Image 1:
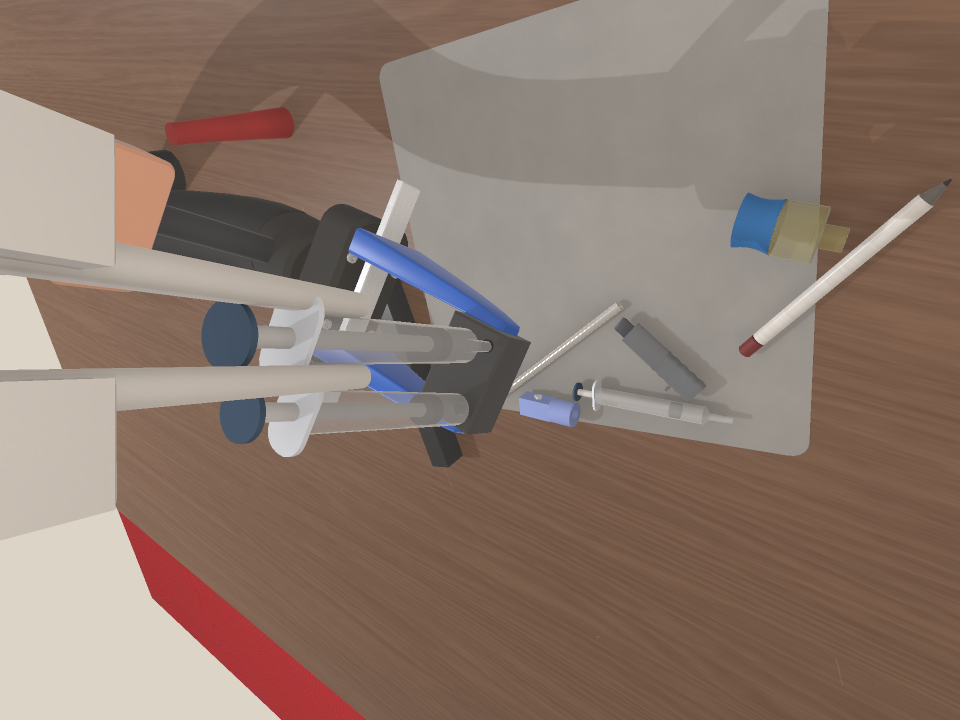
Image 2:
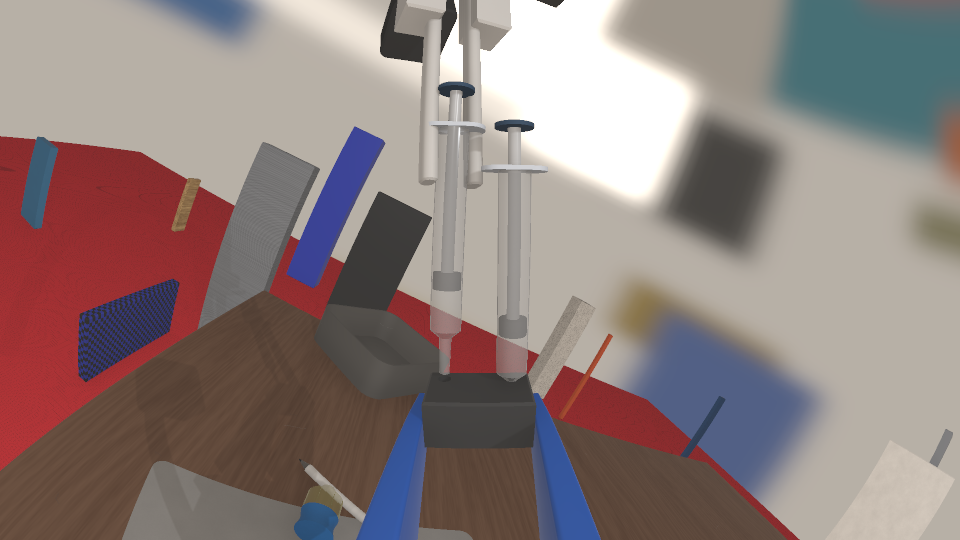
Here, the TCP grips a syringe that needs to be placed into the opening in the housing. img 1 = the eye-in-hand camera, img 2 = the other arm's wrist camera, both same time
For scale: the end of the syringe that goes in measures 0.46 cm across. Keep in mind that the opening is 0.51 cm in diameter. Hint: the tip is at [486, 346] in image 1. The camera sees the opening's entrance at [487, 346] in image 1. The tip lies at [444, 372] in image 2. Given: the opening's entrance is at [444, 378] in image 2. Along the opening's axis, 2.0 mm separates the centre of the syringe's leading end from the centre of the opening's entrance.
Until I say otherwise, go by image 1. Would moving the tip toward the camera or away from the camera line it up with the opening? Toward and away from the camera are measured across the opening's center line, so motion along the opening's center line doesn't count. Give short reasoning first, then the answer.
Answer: Image 1: tip at [486, 346], opening at [487, 346]
Image 2: tip at [444, 372], opening at [444, 378]
Let g be the gap along the axis, d the offset away from image 1's camera, and s the offset downward in image 1
s ≈ 0.2 mm
In image 1 it looks 0.1 mm out along the axis: 0.49 g + 0.87 d = 0.1
In image 2 it looks 2.2 mm out along the axis: 0.9 g - 0.44 d + 0.07 s = 2.2
Solving: g = 1.9 mm, d = -1.0 mm
Final answer: Away
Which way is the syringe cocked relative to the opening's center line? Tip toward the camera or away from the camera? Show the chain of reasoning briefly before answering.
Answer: If it were straight, the syringe would be seen about 30° from end-on
It's seen about 27° from end-on
Its tail end leans 30 - 27 = 3° toward the camera, so its tip points away from the camera
Final answer: Away
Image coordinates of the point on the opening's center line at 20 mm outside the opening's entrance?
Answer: [456, 340]
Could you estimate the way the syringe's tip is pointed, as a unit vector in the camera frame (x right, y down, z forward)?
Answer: [0.46, 0.00, 0.89]
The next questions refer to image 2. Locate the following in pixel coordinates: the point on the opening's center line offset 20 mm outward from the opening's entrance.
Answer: [442, 328]
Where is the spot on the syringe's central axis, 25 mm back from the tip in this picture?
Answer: [446, 308]
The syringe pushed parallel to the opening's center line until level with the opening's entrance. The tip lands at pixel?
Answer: [444, 377]
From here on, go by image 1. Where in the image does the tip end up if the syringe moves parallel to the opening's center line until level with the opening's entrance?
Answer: [489, 347]
